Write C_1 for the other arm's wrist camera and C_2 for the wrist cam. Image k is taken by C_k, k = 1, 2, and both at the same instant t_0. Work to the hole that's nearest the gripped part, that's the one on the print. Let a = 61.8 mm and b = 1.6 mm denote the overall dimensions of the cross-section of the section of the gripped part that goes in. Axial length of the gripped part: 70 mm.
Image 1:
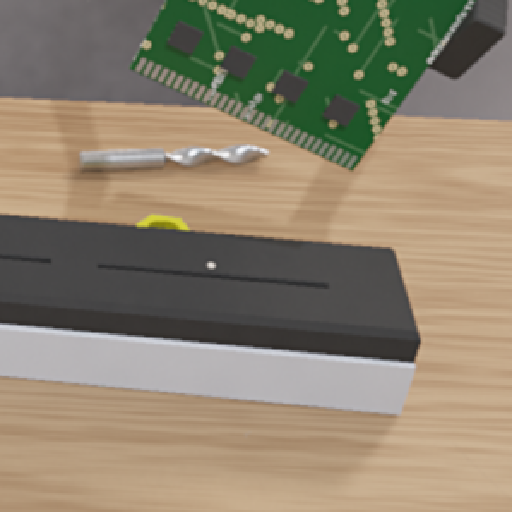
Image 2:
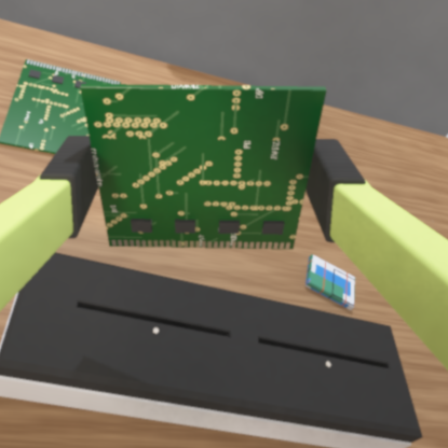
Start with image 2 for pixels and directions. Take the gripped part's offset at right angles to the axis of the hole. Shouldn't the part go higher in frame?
No
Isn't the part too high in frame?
Yes
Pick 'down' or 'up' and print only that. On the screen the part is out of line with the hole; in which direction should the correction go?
down
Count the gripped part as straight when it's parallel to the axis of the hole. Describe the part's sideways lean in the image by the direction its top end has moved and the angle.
Left, 21°
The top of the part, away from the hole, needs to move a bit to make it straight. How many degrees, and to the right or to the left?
21° to the right
